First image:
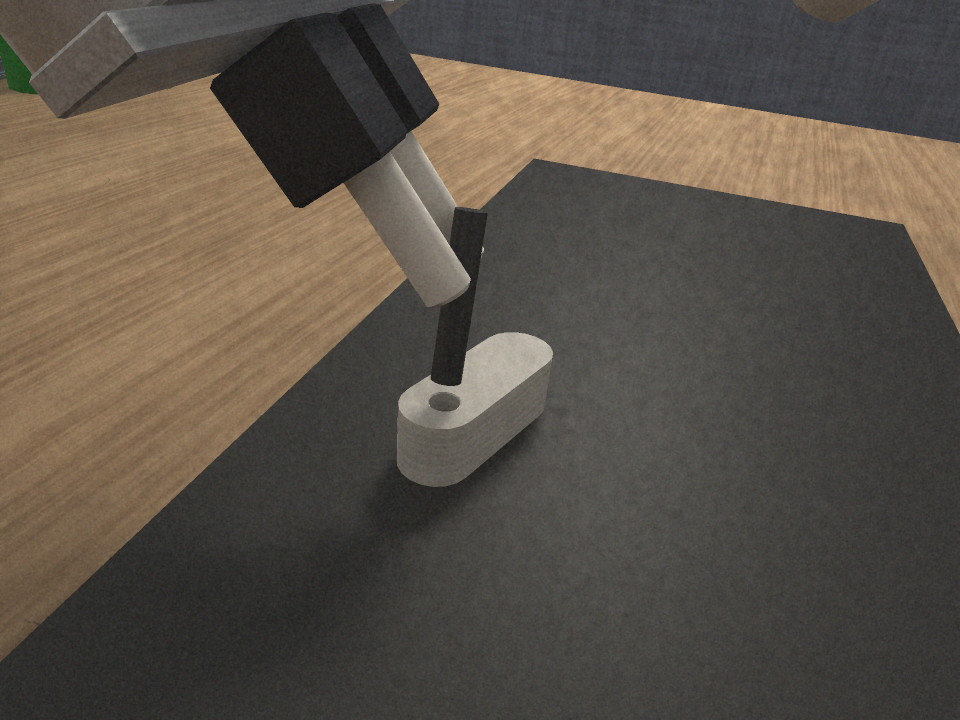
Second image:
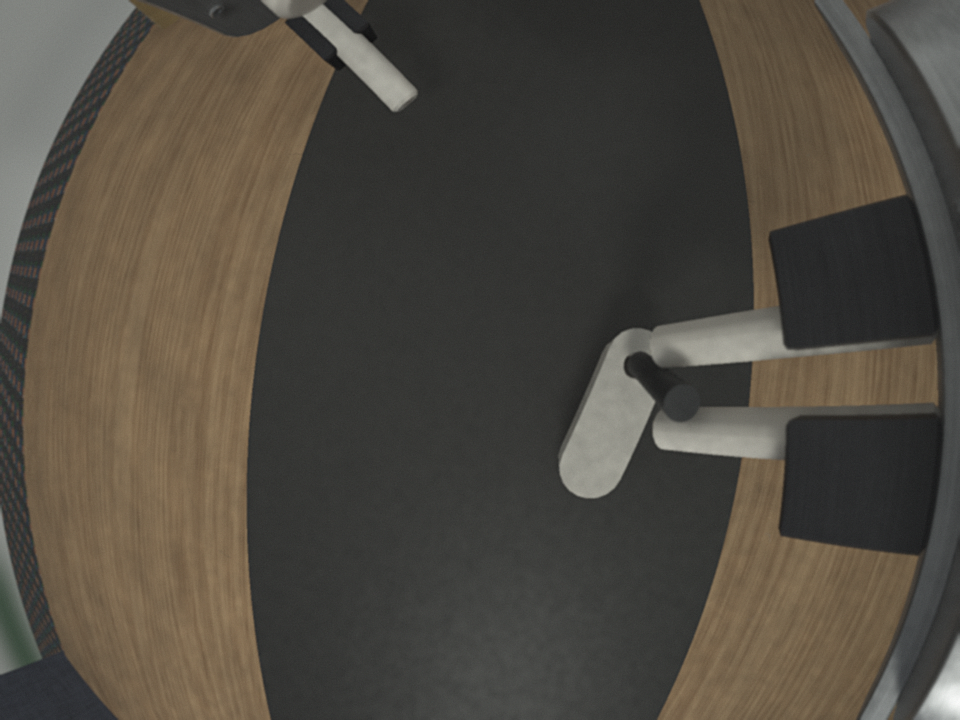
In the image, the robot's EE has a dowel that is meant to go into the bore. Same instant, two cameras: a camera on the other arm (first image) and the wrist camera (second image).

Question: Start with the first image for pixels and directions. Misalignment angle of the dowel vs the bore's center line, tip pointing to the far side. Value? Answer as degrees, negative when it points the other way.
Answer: -14
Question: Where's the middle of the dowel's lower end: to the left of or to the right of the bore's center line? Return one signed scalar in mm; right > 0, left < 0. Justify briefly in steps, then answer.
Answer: Tip at (445, 380), bore at (444, 401)
Gap along the axis ≈ 6.3 mm
Pushed straight in, it lands at (444, 401)
Its miss has a component of 0.0 px right
Scale that way ≈ 4.04 px/mm
Offset = 0.0 / 4.04 = 0.0 mm
=> 0.0
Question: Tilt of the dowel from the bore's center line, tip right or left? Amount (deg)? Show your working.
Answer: Tip at (445, 380)
30 mm back along its center line: (463, 258)
If it were straight, that would be at (454, 267)
The difference has a component of 9.5 px right
At about 4.43 px/mm, that's 9.5 / 4.43 = 2.1 mm
Its tail end leans asin(2.1 / 30) = 4° that way, so its tip points left
=> left, 4 degrees
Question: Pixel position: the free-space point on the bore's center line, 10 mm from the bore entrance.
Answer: (446, 367)
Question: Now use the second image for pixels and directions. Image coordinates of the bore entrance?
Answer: (635, 365)
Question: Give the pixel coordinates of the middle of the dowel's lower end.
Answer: (640, 364)
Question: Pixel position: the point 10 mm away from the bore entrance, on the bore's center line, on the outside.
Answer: (643, 363)
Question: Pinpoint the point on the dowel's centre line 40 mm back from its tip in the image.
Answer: (680, 401)
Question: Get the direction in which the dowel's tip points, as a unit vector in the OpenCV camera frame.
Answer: [0.19, -0.17, 0.97]
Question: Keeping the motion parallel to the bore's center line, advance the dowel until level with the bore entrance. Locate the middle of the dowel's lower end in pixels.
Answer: (635, 365)
